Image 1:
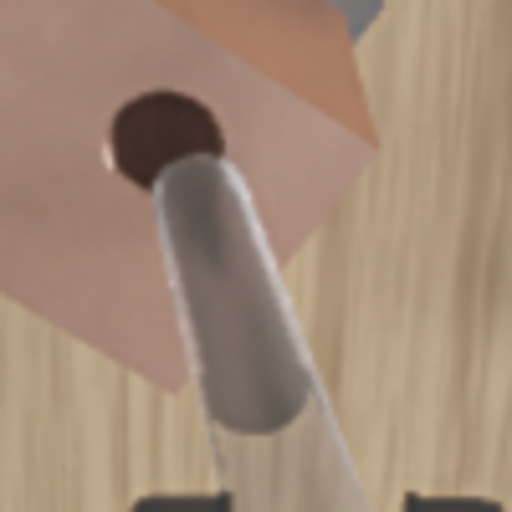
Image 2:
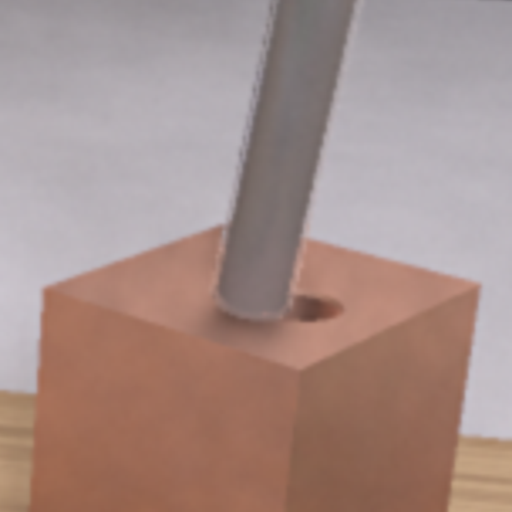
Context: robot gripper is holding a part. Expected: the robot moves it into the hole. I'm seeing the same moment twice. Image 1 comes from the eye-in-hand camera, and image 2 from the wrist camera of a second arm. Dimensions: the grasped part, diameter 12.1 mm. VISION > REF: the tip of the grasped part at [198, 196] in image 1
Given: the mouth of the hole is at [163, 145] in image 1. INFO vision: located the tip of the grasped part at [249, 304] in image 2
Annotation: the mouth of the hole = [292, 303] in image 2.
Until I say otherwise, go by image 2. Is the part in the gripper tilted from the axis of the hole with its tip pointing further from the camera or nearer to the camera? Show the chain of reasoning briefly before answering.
Tip at [249, 304]
30 mm back along its center line: [290, 117]
If it were straight, that would be at [269, 109]
The difference has a component of 4.1 px nearer to the camera
At about 1.57 px/mm, that's 4.1 / 1.57 = 2.6 mm
Its rear end leans asin(2.6 / 30) = 5° that way, so its tip points further from the camera
So: further
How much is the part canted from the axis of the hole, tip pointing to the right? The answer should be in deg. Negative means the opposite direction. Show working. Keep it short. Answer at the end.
Tip at [249, 304]
30 mm back along its center line: [290, 117]
If it were straight, that would be at [269, 109]
The difference has a component of 22.1 px to the right
At about 7.15 px/mm, that's 22.1 / 7.15 = 3.1 mm
Its rear end leans asin(3.1 / 30) = 6° that way, so its tip points to the left
So: -6
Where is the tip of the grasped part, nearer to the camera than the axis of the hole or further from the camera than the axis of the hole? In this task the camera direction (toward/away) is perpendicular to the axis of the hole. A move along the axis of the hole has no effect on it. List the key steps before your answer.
Image 2: tip at [249, 304], hole at [292, 303]
Image 1: tip at [198, 196], hole at [163, 145]
Let g be the gap along the axis, d the offset away from image 2's camera, and s the offset to the right in image 2
s ≈ -6.3 mm
In image 2 it looks -0.8 mm out along the axis: 0.95 g + 0.33 d = -0.8
In image 1 it looks 4.6 mm across the axis (right is positive): -1.0 d + 0.07 s = 4.6
Solving: g = 0.9 mm, d = -5.0 mm
So: nearer
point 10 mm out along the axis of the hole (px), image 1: [163, 180]
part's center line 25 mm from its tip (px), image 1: [222, 276]
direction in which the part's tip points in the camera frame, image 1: [-0.17, -0.19, 0.97]
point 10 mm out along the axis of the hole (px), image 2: [299, 241]
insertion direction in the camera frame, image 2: [-0.01, 0.95, 0.32]
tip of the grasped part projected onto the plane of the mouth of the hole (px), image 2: [249, 310]
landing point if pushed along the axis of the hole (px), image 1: [198, 193]
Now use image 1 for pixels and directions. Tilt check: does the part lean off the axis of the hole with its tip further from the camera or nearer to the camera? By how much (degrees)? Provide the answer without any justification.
5° further
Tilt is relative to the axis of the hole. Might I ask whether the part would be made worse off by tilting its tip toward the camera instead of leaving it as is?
No
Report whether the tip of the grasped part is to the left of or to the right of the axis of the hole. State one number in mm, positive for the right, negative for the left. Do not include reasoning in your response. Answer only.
4.4
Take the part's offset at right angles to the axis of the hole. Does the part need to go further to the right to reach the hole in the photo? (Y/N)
N
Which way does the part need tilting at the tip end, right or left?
Right
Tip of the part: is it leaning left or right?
Left.
